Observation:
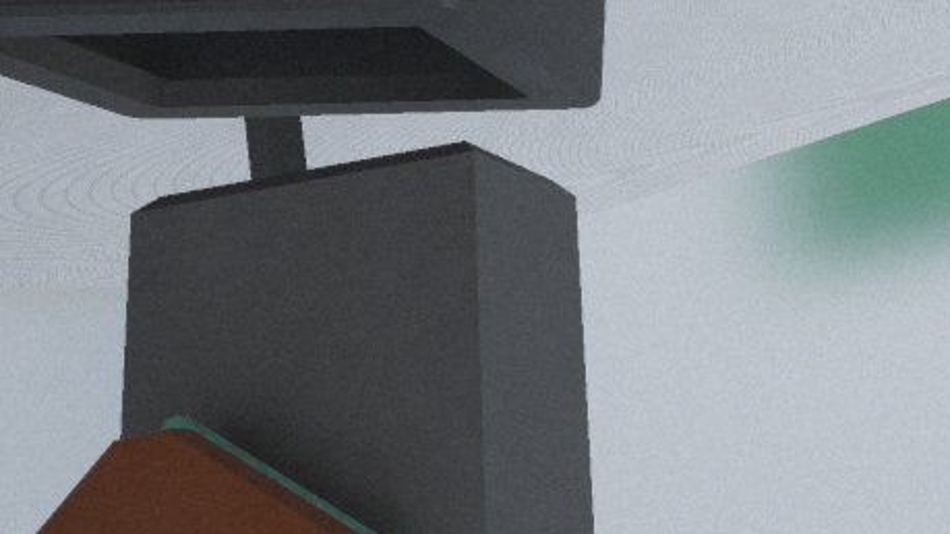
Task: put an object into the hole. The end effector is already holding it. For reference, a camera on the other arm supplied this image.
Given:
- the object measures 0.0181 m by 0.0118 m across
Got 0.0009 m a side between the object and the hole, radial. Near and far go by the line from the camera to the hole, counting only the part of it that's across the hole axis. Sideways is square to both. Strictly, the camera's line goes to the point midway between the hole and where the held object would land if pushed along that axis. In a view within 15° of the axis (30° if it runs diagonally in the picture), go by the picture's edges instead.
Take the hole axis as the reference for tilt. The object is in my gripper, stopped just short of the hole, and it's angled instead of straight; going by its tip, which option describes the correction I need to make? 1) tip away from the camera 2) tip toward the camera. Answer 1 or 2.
2
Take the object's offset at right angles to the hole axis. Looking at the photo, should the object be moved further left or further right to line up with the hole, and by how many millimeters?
Further left, 5.1 mm
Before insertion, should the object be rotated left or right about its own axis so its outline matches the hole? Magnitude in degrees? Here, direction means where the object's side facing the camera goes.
Right, 7°
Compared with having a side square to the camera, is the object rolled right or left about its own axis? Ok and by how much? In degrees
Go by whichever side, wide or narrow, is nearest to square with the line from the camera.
Left, 31°
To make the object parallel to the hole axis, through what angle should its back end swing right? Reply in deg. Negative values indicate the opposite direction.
-5
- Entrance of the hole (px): (273, 71)
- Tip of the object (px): (368, 188)
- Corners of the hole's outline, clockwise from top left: (3, 44), (403, 34), (500, 94), (165, 102)
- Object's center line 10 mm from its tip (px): (369, 376)
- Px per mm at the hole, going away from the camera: 4.1
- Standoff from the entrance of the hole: 6.4 mm
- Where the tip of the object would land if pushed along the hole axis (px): (378, 72)
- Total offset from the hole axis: 5.4 mm
